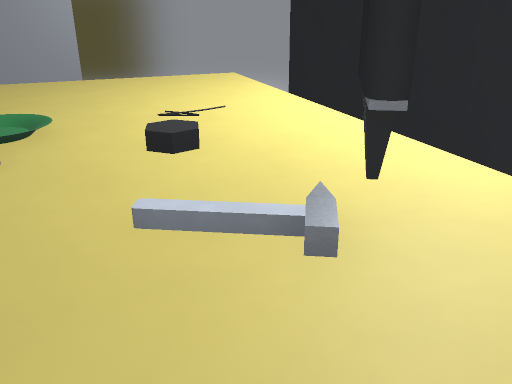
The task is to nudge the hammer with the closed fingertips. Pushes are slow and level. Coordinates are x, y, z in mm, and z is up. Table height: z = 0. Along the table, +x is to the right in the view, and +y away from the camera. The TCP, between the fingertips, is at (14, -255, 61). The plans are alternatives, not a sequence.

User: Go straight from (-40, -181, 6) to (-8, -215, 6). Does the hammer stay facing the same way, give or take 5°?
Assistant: No

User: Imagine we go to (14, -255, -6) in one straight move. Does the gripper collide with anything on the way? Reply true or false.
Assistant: true

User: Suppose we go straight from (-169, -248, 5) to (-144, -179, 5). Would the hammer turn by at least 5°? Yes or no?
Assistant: Yes

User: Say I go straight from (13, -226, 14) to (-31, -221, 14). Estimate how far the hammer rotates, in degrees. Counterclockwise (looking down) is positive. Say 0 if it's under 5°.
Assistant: 0

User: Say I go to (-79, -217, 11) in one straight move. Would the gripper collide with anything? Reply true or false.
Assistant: true

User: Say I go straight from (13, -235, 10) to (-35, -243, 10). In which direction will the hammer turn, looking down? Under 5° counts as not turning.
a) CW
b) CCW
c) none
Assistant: a

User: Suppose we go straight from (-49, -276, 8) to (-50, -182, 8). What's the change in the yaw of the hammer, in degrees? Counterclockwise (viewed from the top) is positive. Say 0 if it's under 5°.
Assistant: -53

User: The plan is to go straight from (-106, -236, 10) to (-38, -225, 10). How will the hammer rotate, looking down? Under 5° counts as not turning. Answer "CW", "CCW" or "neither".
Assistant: CW

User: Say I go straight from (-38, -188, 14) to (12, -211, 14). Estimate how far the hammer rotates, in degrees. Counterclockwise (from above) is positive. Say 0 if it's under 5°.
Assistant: -47
